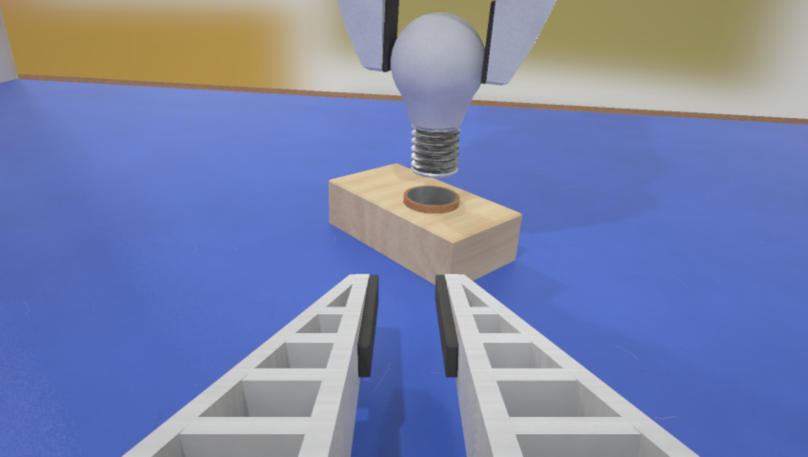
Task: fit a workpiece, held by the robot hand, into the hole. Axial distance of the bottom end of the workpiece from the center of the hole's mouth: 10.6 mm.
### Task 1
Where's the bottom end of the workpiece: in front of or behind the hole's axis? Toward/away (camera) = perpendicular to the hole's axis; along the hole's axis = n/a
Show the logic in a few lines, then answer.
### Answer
Lower end at (434, 170), hole at (431, 195)
Gap along the axis ≈ 10.6 mm
Pushed straight in, it lands at (432, 198)
Its miss has a component of 2.8 px toward the viewer
Scale that way ≈ 1.04 px/mm
Offset = 2.8 / 1.04 = 2.7 mm
=> in front
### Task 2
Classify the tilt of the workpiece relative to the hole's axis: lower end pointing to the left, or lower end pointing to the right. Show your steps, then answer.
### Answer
Lower end at (434, 170)
50 mm back along its center line: (440, 17)
If it were straight, that would be at (445, 17)
The difference has a component of 5.6 px to the left
At about 3.23 px/mm, that's 5.6 / 3.23 = 1.7 mm
Its rear end leans asin(1.7 / 50) = 2° that way, so its lower end points to the right
=> right
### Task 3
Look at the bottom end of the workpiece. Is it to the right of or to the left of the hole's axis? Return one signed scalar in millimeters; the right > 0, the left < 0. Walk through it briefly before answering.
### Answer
Lower end at (434, 170), hole at (431, 195)
Gap along the axis ≈ 10.6 mm
Pushed straight in, it lands at (432, 198)
Its miss has a component of 0.9 px to the right
Scale that way ≈ 2.76 px/mm
Offset = 0.9 / 2.76 = 0.3 mm
=> 0.3
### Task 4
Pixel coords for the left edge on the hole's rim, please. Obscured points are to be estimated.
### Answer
(407, 193)
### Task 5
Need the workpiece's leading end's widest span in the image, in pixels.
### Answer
44 px
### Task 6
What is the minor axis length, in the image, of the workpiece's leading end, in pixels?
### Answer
14 px
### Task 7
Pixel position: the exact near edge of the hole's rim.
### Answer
(430, 205)
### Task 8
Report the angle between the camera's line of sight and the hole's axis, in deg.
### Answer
68°
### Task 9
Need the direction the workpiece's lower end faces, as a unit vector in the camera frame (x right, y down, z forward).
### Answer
[-0.01, 0.90, 0.43]
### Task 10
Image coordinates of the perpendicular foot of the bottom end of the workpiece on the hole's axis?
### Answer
(433, 168)
